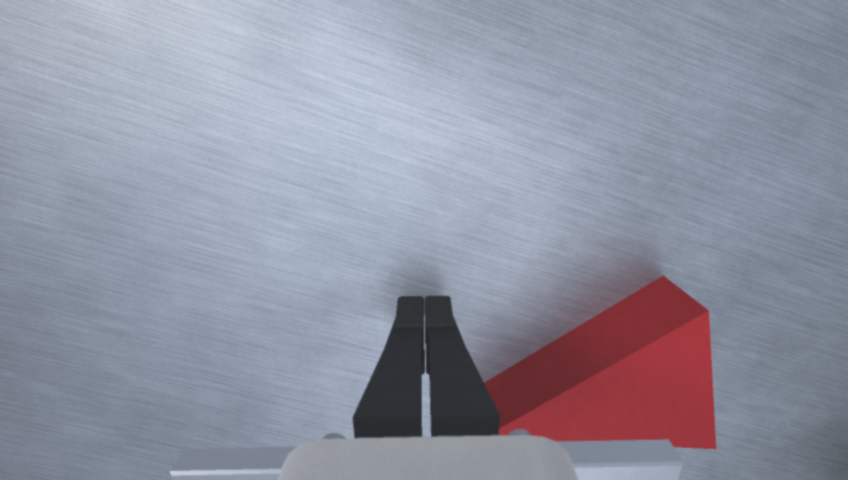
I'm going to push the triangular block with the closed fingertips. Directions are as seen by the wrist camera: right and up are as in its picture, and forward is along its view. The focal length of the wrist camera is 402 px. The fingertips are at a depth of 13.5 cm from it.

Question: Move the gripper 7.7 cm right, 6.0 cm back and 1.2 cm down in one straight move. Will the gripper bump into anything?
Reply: No.
